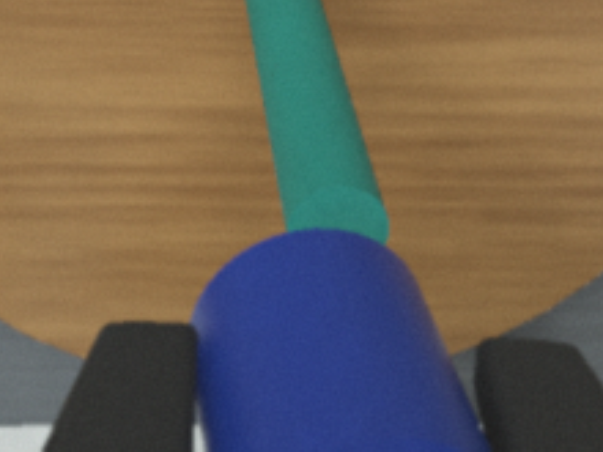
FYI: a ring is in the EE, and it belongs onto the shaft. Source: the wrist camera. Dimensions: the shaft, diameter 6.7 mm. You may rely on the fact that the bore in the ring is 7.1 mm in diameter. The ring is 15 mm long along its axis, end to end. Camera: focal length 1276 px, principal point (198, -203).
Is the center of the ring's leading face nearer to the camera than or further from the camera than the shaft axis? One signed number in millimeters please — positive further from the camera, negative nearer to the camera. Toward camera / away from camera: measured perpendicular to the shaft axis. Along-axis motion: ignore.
-2
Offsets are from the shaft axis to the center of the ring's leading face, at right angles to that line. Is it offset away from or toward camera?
Toward
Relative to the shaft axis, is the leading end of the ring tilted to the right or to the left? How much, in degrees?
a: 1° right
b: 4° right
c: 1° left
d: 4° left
d
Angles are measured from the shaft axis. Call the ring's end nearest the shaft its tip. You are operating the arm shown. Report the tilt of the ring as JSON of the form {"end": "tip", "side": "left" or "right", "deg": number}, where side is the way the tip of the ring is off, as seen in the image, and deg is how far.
{"end": "tip", "side": "left", "deg": 4}
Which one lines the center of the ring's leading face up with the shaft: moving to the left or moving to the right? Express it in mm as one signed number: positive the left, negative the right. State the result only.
-3
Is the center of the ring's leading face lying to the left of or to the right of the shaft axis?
left
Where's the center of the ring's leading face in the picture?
(306, 328)
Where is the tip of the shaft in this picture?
(338, 231)
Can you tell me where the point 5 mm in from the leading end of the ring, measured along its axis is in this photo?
(325, 392)
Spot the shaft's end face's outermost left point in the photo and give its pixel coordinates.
(287, 241)
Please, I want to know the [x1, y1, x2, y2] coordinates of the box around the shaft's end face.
[287, 186, 389, 274]
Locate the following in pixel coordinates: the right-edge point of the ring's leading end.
(422, 298)
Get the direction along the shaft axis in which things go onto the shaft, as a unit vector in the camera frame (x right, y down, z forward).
[-0.04, -0.29, 0.96]
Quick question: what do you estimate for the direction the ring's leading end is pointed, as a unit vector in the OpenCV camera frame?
[-0.12, -0.29, 0.95]
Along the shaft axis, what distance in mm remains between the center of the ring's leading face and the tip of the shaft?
10 mm
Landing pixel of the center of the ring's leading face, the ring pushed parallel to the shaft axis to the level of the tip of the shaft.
(286, 218)
